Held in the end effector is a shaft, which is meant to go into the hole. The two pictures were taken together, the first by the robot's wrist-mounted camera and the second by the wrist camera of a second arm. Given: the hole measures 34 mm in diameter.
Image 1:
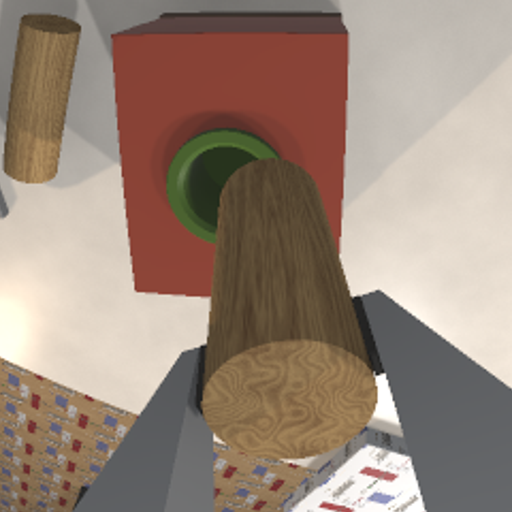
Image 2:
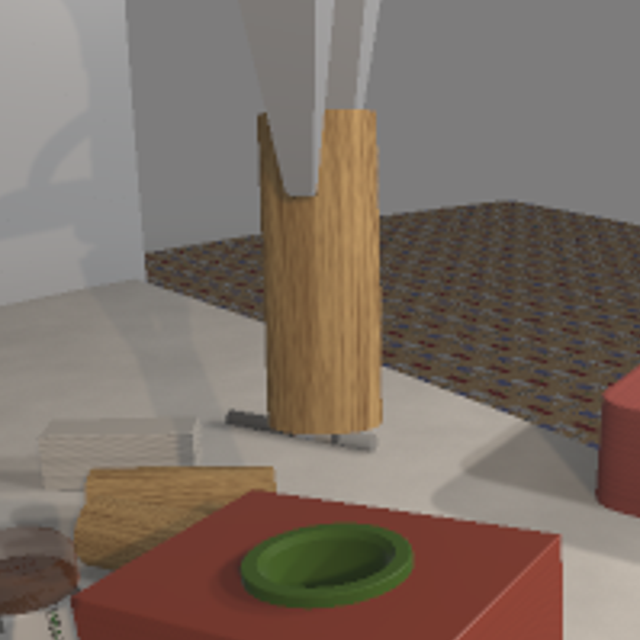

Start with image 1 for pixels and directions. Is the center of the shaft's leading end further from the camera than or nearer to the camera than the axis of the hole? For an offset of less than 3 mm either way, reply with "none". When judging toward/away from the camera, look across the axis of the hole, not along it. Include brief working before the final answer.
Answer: Image 1: tip at (270, 205), hole at (226, 191)
Image 2: tip at (325, 422), hole at (325, 556)
Let g be the gap along the axis, d the offset away from image 1's camera, and s the offset to the right in image 1
s ≈ 15.6 mm
In image 1 it looks -0.8 mm out along the axis: 0.41 g + 0.91 d - 0.08 s = -0.8
In image 2 it looks 37.0 mm out along the axis: 0.91 g - 0.32 d + 0.25 s = 37.0
Solving: g = 31.5 mm, d = -13.7 mm
So: nearer

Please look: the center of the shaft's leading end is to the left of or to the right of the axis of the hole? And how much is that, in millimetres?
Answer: 15.6 mm right

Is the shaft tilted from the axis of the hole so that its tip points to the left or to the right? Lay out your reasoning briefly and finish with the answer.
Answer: Tip at (270, 205)
50 mm back along its center line: (279, 297)
If it were straight, that would be at (252, 293)
The difference has a component of 27.2 px to the right
At about 4.33 px/mm, that's 27.2 / 4.33 = 6.3 mm
Its tail end leans asin(6.3 / 50) = 7° that way, so its tip points to the left
So: left
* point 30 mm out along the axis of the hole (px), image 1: (212, 226)
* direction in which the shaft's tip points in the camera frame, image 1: [-0.02, -0.33, 0.94]
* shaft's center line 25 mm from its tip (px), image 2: (322, 333)
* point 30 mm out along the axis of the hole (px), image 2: (313, 452)
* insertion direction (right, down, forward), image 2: [0.13, 0.91, 0.40]
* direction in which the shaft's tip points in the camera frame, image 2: [0.04, 0.95, 0.32]
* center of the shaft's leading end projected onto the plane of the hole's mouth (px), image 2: (336, 526)
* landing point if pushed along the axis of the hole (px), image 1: (277, 170)

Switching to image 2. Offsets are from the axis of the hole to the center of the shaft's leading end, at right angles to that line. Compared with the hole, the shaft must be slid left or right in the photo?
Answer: Left

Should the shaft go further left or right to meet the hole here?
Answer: left

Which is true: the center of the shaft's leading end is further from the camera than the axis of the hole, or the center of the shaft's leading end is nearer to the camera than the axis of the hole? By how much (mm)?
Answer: 20.4 mm further
